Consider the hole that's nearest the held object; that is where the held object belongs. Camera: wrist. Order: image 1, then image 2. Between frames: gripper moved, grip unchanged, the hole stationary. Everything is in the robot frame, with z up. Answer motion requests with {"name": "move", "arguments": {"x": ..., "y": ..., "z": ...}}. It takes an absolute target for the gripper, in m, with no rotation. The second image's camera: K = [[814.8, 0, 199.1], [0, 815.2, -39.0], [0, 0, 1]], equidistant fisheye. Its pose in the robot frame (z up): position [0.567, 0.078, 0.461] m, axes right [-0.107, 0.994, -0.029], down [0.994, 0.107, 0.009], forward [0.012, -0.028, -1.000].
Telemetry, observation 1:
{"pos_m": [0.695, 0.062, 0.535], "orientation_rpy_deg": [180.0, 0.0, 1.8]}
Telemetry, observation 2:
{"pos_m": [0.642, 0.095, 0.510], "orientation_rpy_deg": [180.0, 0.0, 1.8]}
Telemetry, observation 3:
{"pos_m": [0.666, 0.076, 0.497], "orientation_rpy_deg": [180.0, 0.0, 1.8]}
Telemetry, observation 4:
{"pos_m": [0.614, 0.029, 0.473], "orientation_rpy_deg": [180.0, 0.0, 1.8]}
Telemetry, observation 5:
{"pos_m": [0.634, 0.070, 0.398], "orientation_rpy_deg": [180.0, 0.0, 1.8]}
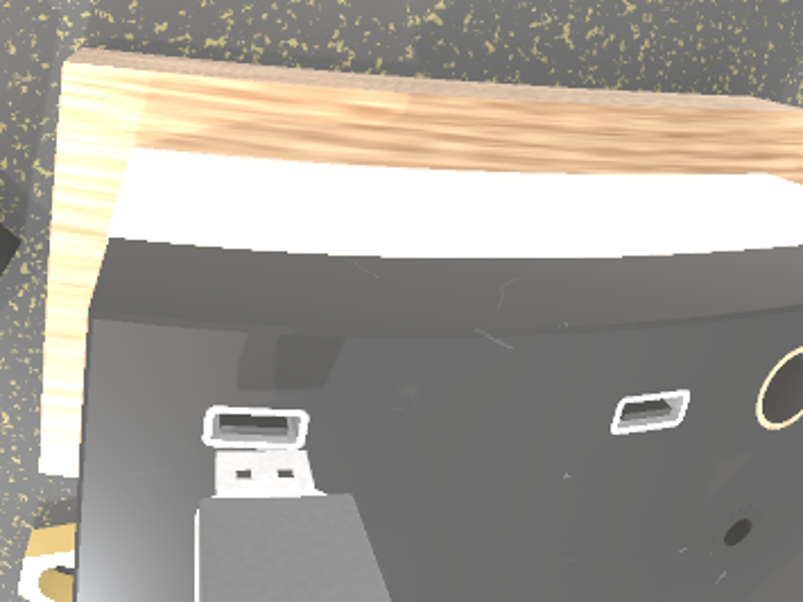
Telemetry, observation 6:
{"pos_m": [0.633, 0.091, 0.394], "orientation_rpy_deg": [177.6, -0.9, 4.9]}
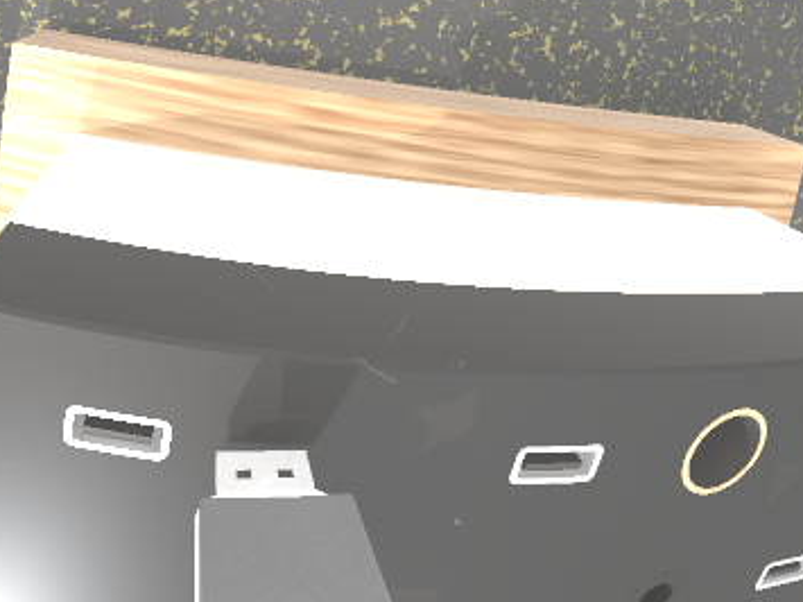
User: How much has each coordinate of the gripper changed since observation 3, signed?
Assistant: [-0.033, 0.015, -0.103]
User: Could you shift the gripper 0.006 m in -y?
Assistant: {"name": "move", "arguments": {"x": 0.633, "y": 0.085, "z": 0.394}}
